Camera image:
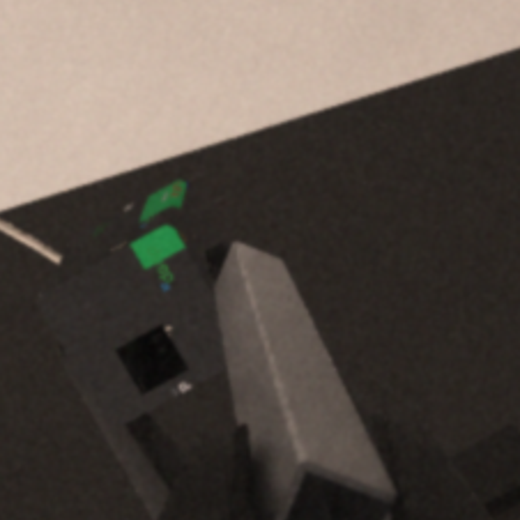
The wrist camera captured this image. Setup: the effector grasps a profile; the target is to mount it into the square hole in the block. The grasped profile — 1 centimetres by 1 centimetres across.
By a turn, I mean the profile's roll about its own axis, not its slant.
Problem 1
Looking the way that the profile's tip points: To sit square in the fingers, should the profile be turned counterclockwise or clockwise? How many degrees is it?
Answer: Counterclockwise, 27 degrees
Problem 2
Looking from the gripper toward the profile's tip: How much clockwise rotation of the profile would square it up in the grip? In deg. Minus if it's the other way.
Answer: -27
